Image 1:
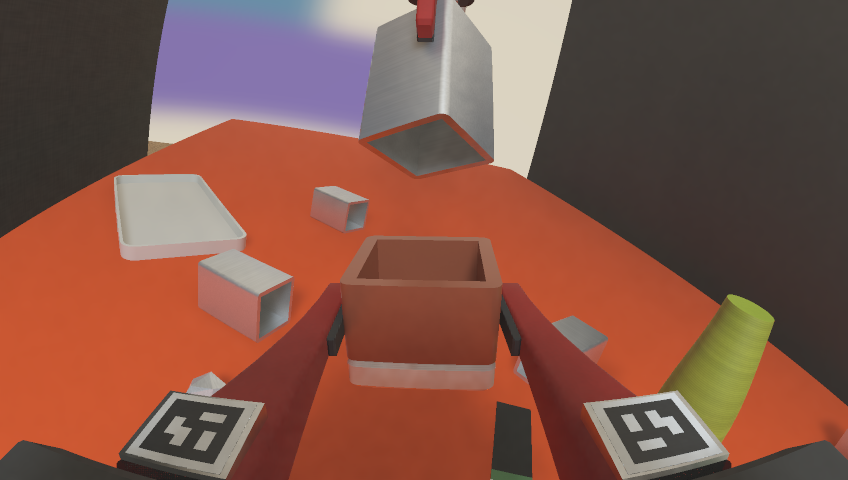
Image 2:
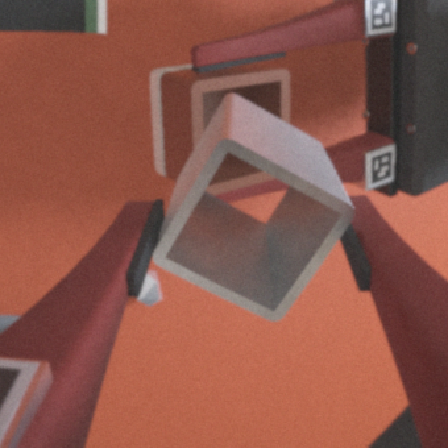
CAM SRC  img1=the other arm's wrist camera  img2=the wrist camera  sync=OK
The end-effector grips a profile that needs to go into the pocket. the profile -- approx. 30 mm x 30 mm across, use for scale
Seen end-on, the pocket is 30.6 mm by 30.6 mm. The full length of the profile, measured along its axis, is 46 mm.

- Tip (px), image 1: x=427, y=150
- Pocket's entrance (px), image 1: x=424, y=257
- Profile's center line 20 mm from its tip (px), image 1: x=431, y=95
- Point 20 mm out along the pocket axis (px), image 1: x=424, y=183
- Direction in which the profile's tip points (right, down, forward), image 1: [-0.06, 0.96, -0.29]
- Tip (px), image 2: x=249, y=164
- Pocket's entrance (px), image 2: x=244, y=132
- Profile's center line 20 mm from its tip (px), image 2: x=250, y=190
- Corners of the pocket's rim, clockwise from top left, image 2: x=202, y=92, x=281, y=80, x=280, y=167, x=205, y=186
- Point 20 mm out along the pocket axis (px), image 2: x=283, y=147
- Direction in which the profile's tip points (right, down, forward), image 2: [0.00, -0.25, 0.97]
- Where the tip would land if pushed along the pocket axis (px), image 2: x=199, y=141
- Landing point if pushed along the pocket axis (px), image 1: x=427, y=238
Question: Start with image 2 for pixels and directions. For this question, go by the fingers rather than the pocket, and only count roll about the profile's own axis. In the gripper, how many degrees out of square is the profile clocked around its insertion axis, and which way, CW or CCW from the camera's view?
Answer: 31.5° CW
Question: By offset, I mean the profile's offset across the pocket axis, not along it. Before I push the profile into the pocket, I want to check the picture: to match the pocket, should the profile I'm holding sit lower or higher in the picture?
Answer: higher
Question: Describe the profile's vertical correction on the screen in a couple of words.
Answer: Move it up
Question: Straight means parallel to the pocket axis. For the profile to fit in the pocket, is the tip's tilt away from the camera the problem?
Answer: Yes
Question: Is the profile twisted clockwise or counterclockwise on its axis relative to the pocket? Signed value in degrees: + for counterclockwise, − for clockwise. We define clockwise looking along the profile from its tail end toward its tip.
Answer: -31.5
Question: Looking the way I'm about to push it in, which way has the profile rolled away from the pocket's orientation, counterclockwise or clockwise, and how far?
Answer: Clockwise, 31.5°.
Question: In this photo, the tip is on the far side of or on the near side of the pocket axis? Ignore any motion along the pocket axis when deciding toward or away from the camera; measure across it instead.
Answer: Near side
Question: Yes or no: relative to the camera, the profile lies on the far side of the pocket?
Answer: No
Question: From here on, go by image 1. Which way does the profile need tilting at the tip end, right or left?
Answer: Right
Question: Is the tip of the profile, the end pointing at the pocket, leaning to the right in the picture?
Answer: No
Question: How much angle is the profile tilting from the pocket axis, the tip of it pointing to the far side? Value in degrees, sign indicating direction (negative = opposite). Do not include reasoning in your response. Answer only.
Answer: -34.6
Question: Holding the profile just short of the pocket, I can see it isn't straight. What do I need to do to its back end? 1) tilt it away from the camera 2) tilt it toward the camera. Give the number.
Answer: 2
